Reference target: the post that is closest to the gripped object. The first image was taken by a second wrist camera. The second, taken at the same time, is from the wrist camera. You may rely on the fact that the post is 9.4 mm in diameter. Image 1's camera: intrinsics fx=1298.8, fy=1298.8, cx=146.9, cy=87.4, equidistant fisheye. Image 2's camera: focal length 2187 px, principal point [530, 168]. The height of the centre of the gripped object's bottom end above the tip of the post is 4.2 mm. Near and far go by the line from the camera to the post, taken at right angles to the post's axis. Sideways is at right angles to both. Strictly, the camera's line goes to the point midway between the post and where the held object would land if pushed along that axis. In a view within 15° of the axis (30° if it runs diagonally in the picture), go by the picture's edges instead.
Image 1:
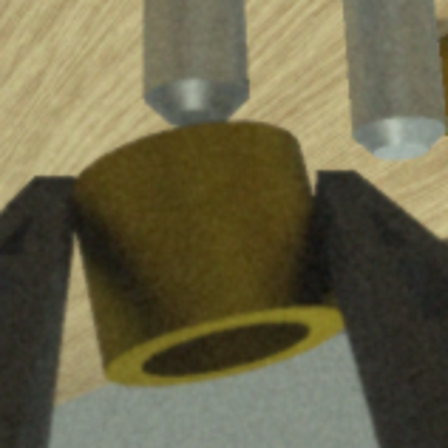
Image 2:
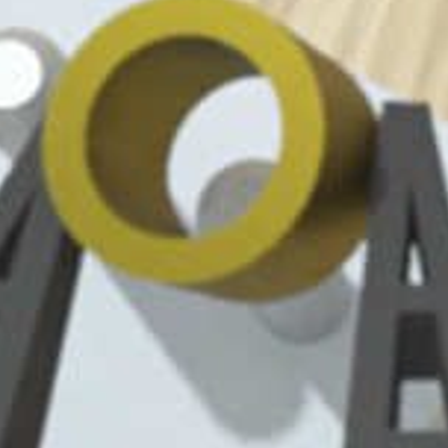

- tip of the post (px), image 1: [197, 119]
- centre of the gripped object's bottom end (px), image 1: [184, 172]
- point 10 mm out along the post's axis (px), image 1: [200, 229]
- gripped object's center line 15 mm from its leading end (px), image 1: [222, 332]
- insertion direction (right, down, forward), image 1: [-0.01, -0.94, 0.34]
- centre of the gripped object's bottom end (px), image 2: [258, 170]
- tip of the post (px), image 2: [249, 208]
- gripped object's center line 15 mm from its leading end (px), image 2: [189, 139]
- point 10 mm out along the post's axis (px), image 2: [230, 178]
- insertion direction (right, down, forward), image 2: [0.02, 0.25, 0.97]
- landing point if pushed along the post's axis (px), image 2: [265, 183]
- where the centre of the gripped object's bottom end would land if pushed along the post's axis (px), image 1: [183, 126]
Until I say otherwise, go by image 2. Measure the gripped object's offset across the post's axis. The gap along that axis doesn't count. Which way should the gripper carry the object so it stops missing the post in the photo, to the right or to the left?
It should carry it to the left.
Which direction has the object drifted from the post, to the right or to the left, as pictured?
It has drifted to the right.
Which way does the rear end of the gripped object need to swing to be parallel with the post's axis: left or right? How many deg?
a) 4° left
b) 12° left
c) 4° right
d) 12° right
d
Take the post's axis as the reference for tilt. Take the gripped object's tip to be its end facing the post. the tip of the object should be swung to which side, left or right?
left
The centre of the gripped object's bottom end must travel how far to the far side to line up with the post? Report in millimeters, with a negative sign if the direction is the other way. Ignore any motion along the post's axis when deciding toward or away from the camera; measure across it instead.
-1.2
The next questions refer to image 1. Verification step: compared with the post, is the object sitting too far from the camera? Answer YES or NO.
YES
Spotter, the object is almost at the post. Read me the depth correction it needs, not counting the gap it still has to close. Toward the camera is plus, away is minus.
+2.0 mm
